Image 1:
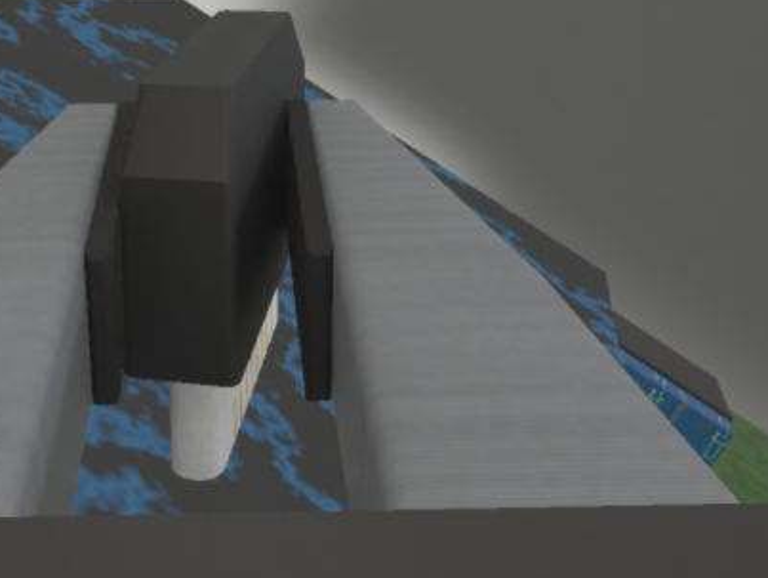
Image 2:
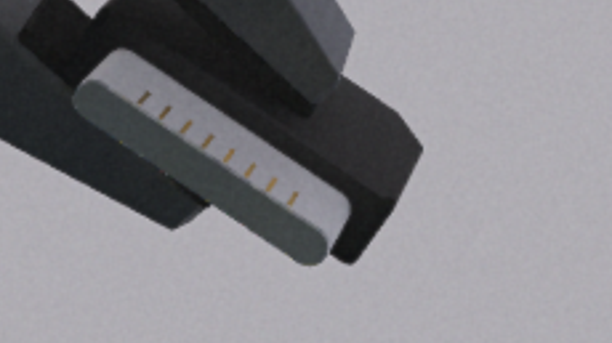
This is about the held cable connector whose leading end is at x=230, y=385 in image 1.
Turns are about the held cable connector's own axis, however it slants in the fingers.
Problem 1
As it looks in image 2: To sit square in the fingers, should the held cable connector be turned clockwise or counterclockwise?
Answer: clockwise
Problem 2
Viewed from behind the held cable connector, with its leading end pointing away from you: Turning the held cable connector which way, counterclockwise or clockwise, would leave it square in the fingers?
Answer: counterclockwise
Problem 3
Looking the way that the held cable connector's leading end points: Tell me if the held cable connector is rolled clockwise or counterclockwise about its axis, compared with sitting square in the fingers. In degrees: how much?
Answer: clockwise, 12°
